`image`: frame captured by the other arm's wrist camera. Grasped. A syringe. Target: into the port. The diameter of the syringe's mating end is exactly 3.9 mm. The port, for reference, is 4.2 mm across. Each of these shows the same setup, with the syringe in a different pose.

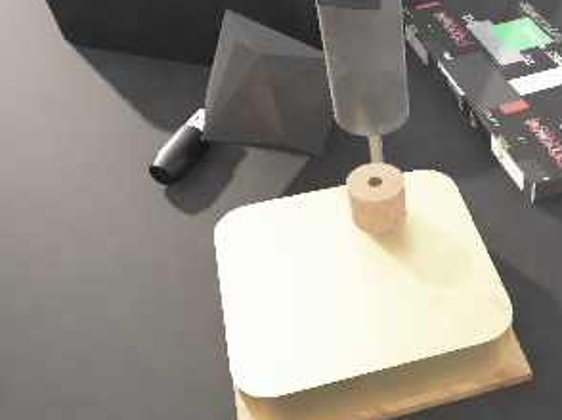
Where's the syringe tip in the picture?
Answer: (377, 160)
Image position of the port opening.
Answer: (375, 181)

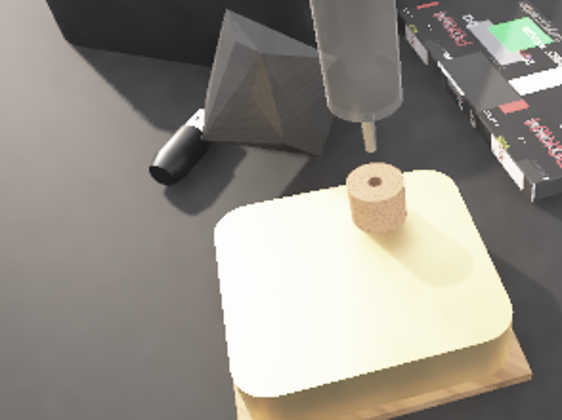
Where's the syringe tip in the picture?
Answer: (371, 148)
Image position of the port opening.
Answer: (375, 181)

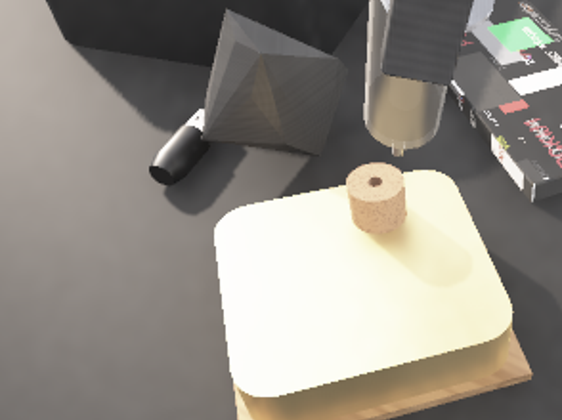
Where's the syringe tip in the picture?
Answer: (397, 151)
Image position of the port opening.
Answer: (375, 181)

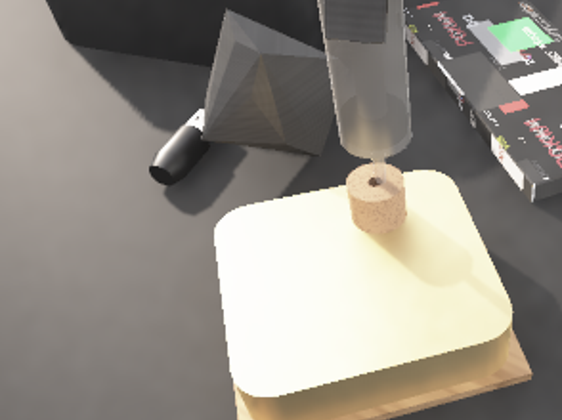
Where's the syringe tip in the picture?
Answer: (381, 180)
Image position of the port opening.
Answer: (375, 181)

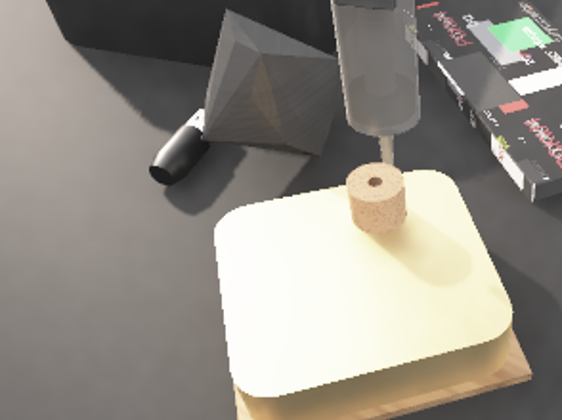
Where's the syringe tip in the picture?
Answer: (388, 164)
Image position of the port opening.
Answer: (375, 181)

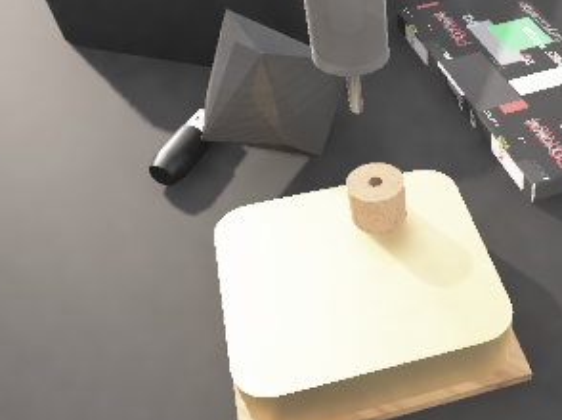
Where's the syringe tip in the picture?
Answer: (356, 110)
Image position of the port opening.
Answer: (375, 181)
